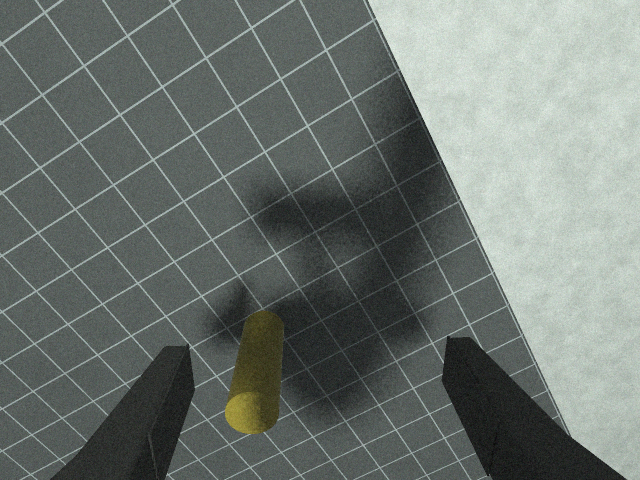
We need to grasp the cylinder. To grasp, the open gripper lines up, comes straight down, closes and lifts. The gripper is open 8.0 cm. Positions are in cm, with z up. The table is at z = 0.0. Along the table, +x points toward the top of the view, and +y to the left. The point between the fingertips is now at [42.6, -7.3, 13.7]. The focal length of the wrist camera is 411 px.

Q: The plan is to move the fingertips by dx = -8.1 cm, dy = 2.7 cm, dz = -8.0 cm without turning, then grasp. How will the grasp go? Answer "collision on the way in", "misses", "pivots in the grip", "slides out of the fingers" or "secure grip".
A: secure grip

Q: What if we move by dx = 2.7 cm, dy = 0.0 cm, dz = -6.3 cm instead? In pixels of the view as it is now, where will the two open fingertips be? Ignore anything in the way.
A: [220, 220] and [403, 217]

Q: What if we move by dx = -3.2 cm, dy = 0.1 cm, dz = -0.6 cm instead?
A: [203, 429] and [426, 421]
